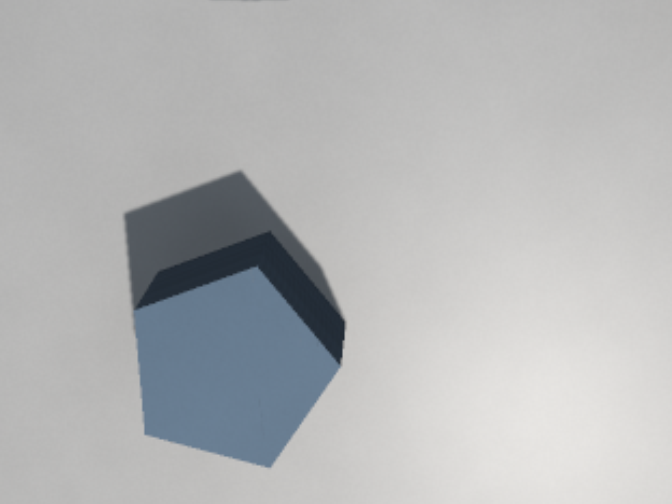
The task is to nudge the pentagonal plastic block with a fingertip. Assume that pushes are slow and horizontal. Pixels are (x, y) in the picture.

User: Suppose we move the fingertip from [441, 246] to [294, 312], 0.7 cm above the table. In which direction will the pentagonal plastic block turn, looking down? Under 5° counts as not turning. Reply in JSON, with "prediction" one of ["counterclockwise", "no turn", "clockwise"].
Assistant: {"prediction": "no turn"}
